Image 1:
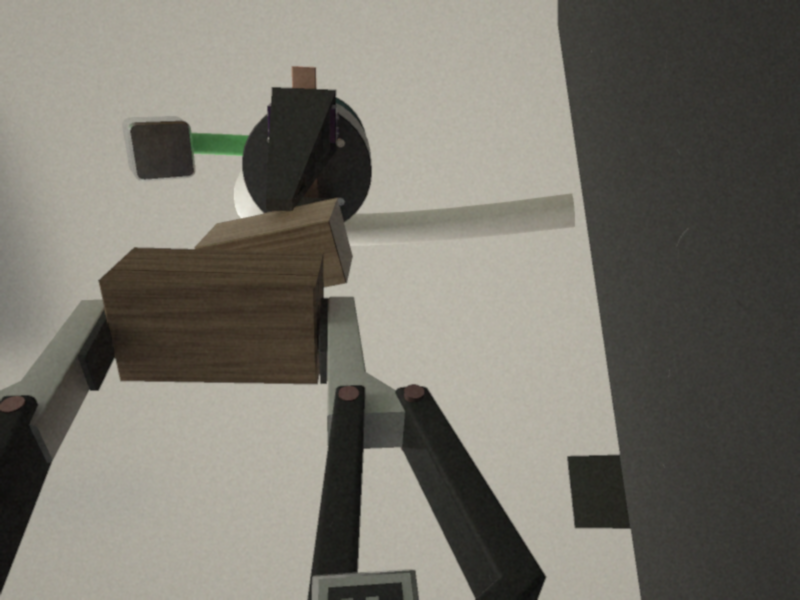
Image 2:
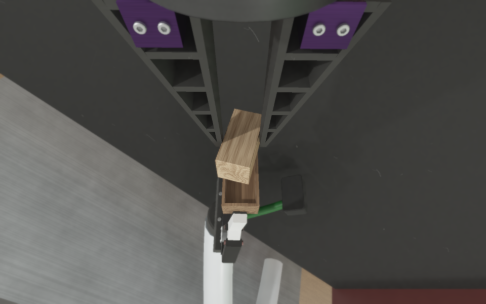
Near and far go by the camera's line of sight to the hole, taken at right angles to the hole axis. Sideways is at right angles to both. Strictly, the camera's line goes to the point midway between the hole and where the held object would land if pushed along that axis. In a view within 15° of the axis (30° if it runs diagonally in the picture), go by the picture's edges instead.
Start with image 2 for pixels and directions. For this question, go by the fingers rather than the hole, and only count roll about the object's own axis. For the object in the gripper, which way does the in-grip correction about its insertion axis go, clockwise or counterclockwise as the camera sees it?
counterclockwise
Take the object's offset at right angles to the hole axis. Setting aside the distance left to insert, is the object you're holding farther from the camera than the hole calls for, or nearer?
Farther
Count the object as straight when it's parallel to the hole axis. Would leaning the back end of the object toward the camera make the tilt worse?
No
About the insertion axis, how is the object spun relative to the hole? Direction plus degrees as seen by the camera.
CW 15°
